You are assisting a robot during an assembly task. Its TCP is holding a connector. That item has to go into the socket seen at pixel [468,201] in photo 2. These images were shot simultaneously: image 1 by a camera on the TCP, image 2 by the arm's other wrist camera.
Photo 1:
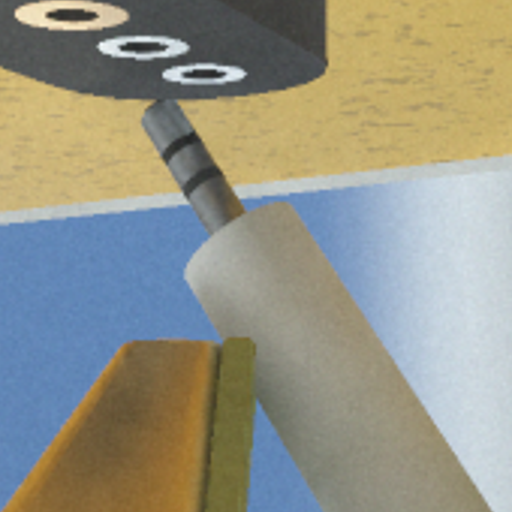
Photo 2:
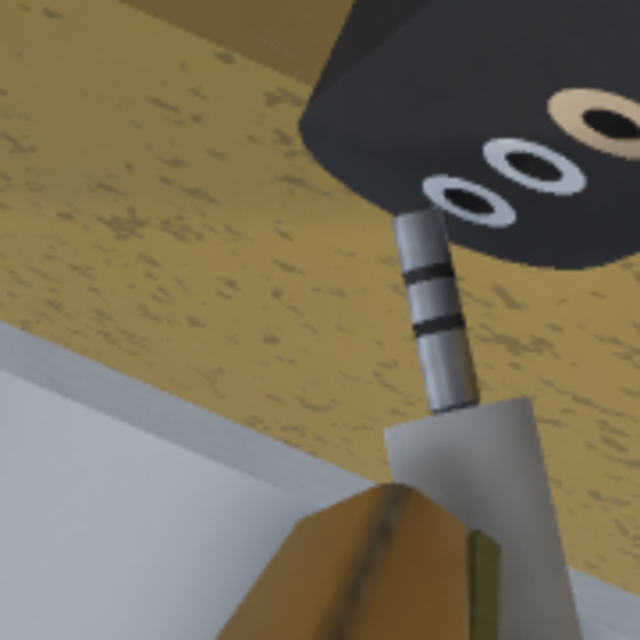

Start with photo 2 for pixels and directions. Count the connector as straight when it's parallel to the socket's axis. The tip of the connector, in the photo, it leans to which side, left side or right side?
left

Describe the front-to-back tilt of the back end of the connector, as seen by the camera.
Leaning away from the camera

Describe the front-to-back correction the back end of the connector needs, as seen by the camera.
Leaning toward the camera

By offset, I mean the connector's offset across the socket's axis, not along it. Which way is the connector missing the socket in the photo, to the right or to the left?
It's missing it to the left.

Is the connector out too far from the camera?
No
